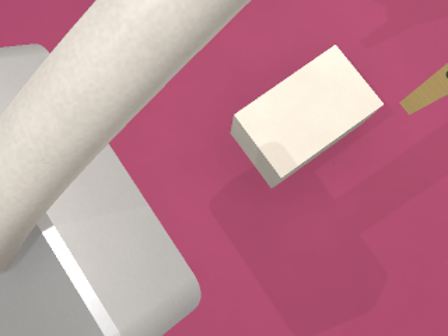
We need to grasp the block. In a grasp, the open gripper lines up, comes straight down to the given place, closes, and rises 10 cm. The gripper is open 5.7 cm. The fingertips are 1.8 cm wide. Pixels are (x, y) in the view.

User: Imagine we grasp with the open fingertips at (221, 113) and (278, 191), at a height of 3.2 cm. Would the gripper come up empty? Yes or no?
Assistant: No
